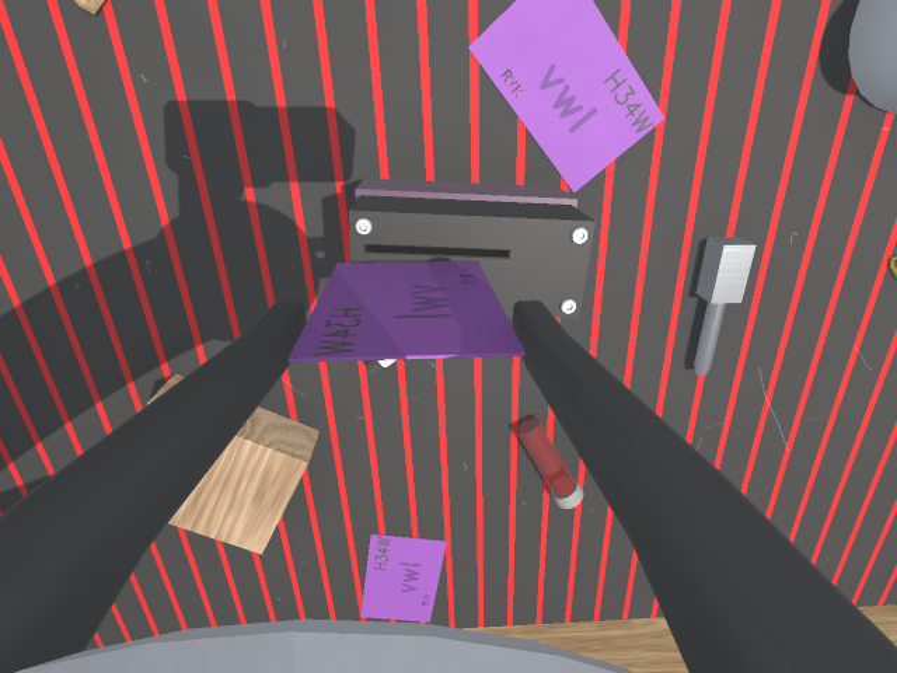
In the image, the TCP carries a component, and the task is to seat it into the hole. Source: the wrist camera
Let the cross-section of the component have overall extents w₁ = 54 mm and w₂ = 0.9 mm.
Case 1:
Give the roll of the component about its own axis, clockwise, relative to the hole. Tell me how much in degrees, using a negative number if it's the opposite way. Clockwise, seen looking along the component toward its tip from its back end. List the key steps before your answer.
Across its tip, its midline runs from [341, 263] to [474, 262]
Matched to the hole, that would run from [341, 261] to [474, 265]
So it's rolled about 2° counterclockwise
Final answer: -2
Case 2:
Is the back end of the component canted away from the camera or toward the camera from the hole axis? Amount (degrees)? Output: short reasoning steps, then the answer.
If it were straight, the component would be seen about 16° from end-on
It's seen about 14° from end-on
Its back end leans 16 - 14 = 2° toward the camera, so its tip points away from the camera
Final answer: toward, 2°
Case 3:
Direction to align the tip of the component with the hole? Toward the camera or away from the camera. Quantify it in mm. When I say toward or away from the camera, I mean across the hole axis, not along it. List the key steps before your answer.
Tip at [408, 263], hole at [437, 251]
Gap along the axis ≈ 2.5 mm
Pushed straight in, it lands at [408, 261]
Its miss has a component of 11.5 px away from the camera
Scale that way ≈ 2.51 px/mm
Offset = 11.5 / 2.51 = 4.6 mm
Final answer: toward, 4.6 mm
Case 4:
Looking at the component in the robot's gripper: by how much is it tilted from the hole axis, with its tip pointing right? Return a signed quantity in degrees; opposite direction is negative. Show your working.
Tip at [408, 263]
50 mm back along its center line: [408, 305]
If it were straight, that would be at [401, 311]
The difference has a component of 6.9 px right
At about 3.41 px/mm, that's 6.9 / 3.41 = 2.0 mm
Its back end leans asin(2.0 / 50) = 2° that way, so its tip points left
Final answer: -2
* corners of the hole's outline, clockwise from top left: [365, 245], [509, 251], [508, 257], [365, 252]
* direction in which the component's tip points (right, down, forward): [-0.08, -0.39, 0.92]
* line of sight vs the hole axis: 15°
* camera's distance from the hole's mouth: 19.7 cm
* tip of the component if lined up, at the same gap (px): [437, 253]
